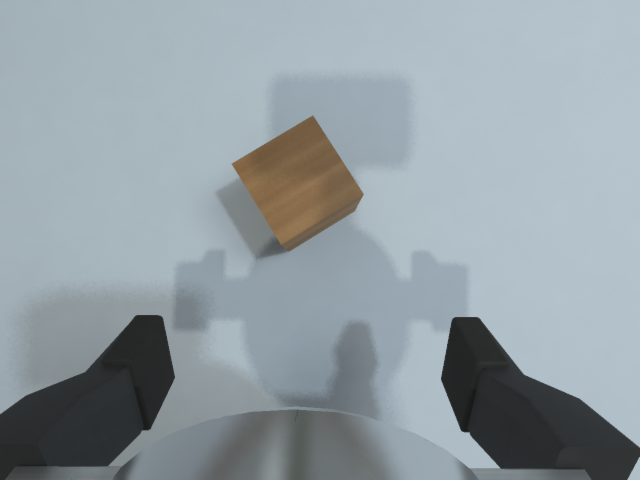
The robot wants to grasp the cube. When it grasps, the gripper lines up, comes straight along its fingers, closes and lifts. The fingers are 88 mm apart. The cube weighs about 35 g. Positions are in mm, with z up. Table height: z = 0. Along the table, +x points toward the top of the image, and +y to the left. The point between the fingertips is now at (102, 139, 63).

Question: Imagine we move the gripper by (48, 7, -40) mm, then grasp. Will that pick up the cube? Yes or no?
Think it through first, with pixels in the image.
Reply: Open fingertips: (194, 219) and (394, 221)
Their height above the table: 23 mm
Way in: clear.
The fingers overlap it by 20 mm from their tips.
Width at the pads: 46 mm
Once gripped, the pads press on it about 15° from head-on.
Weight: about 35 g
Center of mass: (299, 190)
The pads can hold that.
Answer: Yes
